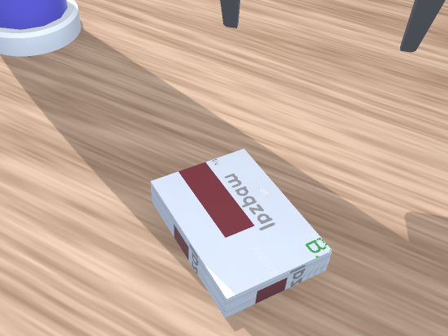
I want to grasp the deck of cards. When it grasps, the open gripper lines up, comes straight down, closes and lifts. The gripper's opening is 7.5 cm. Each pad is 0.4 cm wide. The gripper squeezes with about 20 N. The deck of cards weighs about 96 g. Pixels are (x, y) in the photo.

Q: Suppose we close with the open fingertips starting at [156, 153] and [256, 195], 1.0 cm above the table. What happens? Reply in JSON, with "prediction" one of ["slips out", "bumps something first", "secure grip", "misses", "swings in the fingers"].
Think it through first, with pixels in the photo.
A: Way in: a finger hits the deck of cards at [266, 187].
Answer: {"prediction": "bumps something first"}
